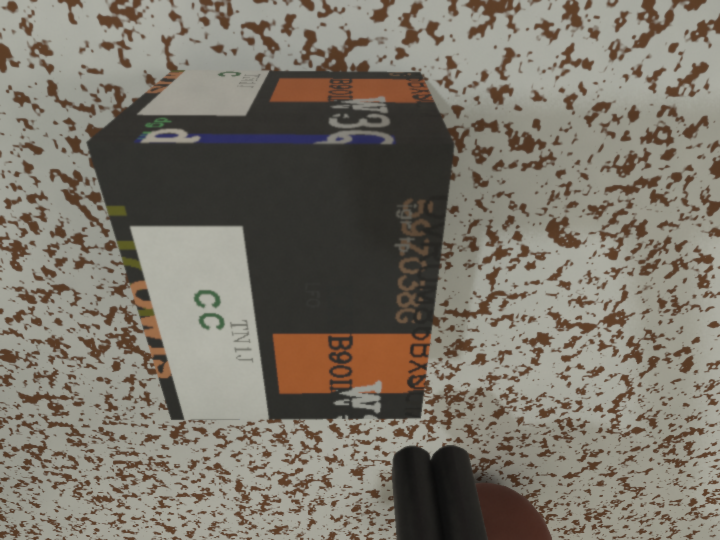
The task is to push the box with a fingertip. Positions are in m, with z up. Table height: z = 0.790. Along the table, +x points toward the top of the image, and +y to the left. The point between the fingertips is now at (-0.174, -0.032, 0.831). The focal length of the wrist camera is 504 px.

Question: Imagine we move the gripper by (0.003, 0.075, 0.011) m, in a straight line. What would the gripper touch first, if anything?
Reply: Nothing

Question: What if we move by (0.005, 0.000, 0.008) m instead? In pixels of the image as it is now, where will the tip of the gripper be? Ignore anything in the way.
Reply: (434, 476)

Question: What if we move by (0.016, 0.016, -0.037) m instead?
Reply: (364, 325)

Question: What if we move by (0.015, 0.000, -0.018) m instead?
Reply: (424, 371)

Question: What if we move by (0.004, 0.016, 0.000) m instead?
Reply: (367, 452)
